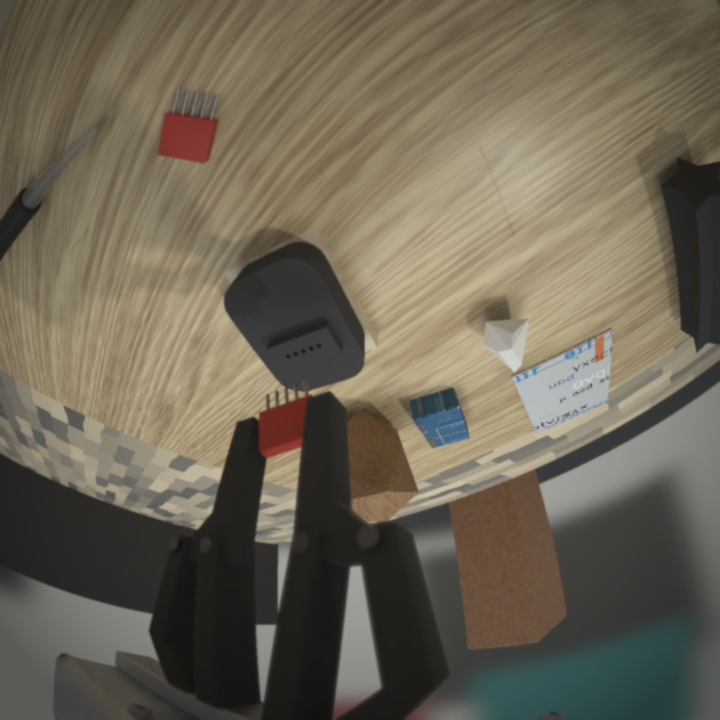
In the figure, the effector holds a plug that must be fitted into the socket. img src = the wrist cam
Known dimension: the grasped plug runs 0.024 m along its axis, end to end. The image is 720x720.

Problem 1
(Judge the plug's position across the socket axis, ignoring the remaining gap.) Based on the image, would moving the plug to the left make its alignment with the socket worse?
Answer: Yes

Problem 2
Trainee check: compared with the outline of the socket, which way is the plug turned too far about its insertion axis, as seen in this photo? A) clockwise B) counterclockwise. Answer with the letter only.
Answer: A

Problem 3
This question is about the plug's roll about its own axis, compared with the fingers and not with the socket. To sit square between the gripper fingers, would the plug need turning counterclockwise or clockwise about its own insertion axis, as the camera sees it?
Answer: Counterclockwise

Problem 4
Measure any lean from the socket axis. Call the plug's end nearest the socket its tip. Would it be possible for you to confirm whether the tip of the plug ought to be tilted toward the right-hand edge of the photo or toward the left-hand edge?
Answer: It ought to be tilted toward the right-hand edge.
